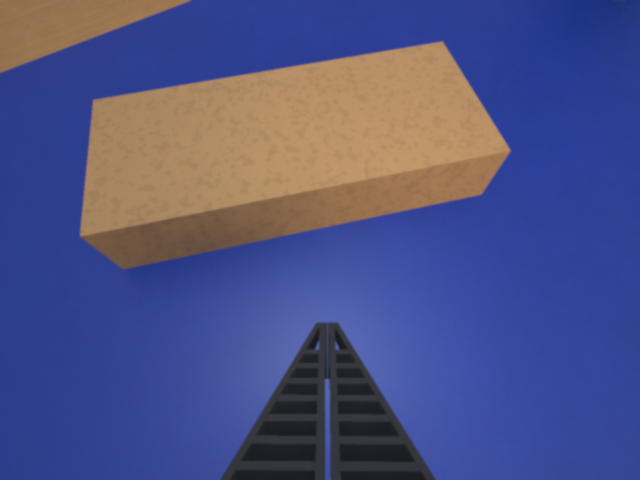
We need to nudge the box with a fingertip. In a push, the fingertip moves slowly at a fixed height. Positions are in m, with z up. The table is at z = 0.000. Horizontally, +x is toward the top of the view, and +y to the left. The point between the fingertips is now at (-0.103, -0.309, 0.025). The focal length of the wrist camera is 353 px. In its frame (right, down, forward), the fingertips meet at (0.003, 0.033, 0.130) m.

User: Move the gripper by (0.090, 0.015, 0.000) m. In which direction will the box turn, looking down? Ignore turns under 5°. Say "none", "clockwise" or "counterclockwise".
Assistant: none
